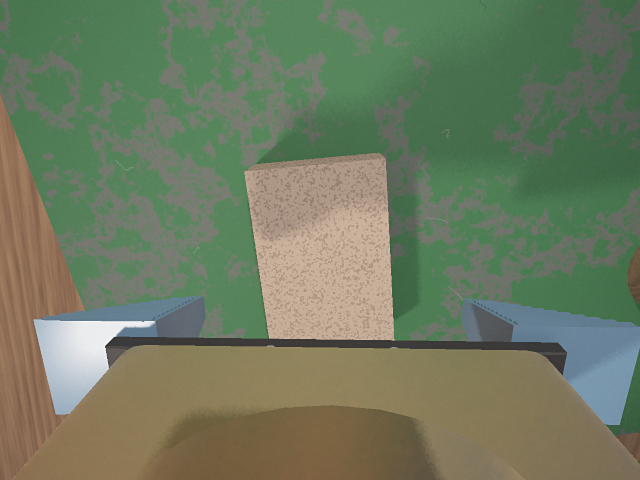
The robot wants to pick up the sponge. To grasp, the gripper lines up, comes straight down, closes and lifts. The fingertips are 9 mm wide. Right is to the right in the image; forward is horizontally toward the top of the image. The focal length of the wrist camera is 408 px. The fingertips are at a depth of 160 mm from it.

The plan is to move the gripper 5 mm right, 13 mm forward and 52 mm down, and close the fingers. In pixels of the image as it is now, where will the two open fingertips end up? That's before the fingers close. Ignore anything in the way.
(242, 236) and (443, 237)

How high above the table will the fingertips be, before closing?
14 mm

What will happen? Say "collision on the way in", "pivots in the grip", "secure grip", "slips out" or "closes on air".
secure grip

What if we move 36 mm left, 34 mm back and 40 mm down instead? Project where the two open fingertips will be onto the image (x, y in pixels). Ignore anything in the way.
(163, 329) and (359, 331)

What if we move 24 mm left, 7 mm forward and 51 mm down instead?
(186, 249) and (384, 250)

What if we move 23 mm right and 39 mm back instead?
(265, 390) and (507, 394)

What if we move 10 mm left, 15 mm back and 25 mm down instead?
(201, 312) and (419, 314)
